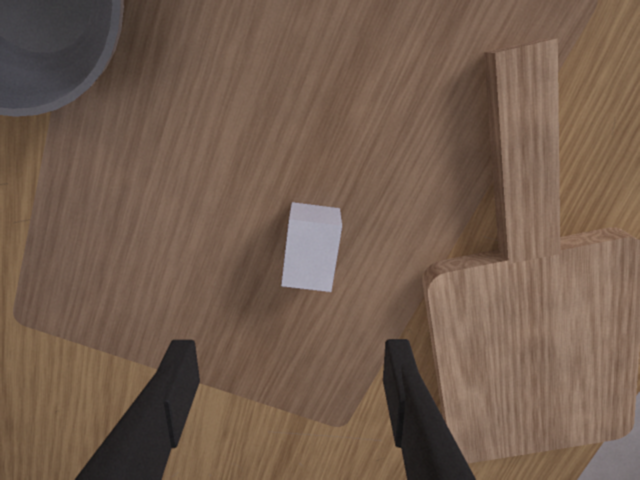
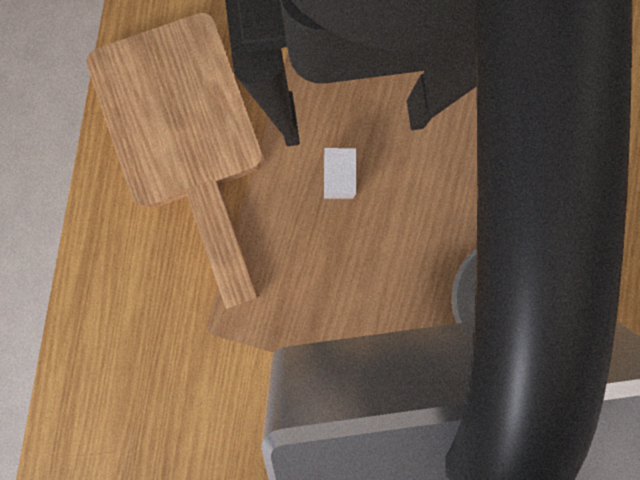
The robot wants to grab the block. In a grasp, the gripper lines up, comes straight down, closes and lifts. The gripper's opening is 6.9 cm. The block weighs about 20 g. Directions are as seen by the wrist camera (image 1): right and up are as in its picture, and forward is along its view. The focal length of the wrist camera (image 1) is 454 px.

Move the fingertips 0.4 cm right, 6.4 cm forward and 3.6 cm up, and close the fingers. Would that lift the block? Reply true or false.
true
